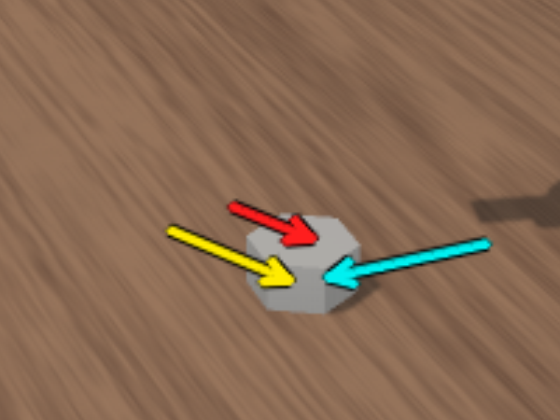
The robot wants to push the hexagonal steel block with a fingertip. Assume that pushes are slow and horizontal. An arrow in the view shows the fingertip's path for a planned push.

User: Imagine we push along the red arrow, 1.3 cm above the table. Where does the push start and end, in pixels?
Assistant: From (233, 207) to (311, 238)

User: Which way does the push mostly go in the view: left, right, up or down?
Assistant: right

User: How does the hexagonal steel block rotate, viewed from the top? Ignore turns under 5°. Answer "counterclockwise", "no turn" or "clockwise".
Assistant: clockwise
